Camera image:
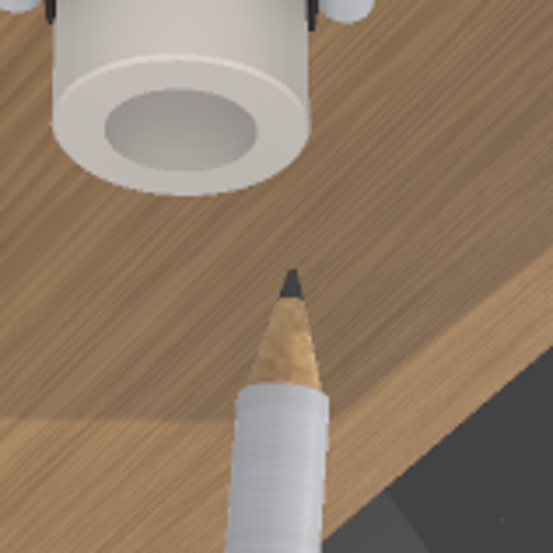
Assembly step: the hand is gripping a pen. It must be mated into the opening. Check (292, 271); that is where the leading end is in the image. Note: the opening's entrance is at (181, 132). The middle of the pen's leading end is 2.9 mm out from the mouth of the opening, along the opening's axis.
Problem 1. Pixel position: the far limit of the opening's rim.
(183, 172)

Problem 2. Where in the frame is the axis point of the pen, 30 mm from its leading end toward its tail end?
(273, 540)

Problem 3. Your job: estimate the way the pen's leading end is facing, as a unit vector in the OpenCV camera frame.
[0.06, -0.96, 0.26]

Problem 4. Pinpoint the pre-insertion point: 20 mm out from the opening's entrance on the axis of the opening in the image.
(180, 321)

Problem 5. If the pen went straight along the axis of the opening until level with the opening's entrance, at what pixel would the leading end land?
(292, 246)

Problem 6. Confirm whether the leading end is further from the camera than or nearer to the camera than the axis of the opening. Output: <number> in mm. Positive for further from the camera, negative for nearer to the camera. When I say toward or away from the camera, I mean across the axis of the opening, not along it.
23

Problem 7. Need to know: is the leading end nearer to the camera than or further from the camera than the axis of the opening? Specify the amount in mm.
further, 23 mm

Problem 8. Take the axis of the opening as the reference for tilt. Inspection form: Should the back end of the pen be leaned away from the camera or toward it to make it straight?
The back end should be leaned 4° toward the camera.

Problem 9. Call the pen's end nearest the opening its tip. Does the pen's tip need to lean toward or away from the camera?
It needs to lean away from the camera.

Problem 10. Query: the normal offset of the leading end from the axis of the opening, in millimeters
25 mm
